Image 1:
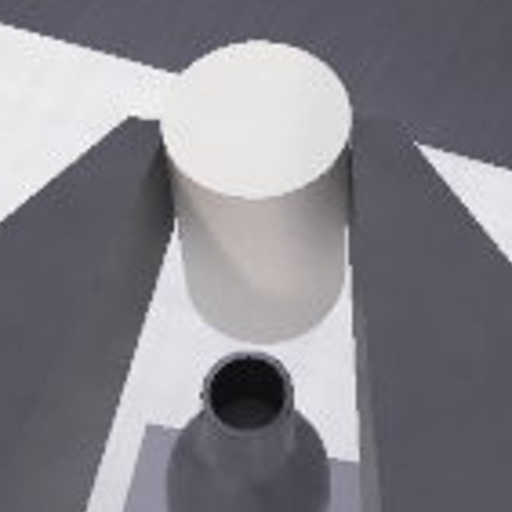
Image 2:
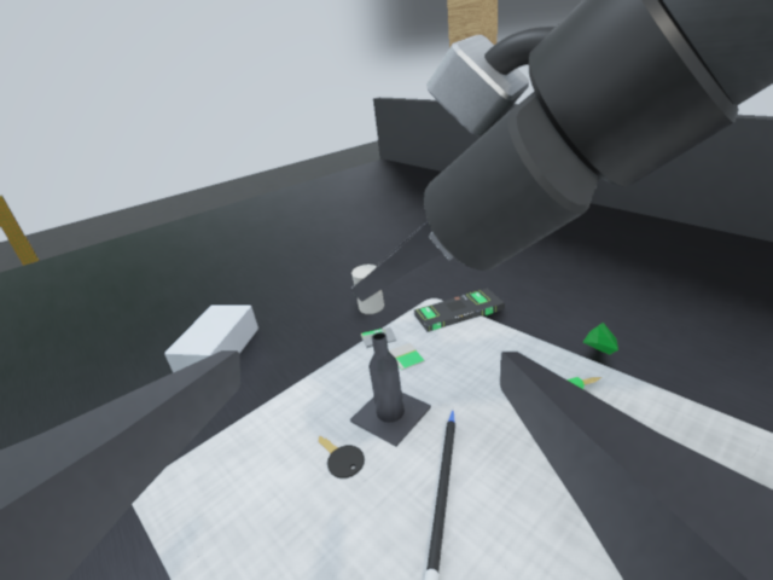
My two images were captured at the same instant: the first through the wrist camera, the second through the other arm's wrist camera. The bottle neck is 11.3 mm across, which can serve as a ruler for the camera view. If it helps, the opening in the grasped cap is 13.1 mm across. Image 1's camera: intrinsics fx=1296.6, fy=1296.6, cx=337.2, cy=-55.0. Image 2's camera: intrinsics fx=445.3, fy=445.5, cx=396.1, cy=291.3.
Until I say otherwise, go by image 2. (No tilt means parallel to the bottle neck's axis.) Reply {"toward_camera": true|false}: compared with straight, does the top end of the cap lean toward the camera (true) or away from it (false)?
{"toward_camera": true}
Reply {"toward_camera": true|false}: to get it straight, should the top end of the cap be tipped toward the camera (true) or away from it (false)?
{"toward_camera": false}
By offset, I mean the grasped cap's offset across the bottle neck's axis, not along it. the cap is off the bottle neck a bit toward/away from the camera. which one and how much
away, 3.6 mm
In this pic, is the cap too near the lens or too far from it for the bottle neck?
Too far
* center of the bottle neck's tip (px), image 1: (247, 393)
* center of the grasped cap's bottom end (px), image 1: (265, 270)
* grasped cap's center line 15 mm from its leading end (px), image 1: (261, 196)
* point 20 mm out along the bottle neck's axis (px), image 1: (246, 315)
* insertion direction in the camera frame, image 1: [-0.05, 0.68, 0.73]
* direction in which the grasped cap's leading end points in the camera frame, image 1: [-0.01, 0.68, 0.73]
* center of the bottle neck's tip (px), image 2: (379, 336)
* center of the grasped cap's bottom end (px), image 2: (371, 306)
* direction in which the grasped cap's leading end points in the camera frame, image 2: [0.12, 0.84, 0.53]
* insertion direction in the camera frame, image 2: [0.10, 0.86, 0.50]
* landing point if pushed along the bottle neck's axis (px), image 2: (376, 333)
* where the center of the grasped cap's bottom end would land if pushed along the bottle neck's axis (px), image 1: (264, 364)
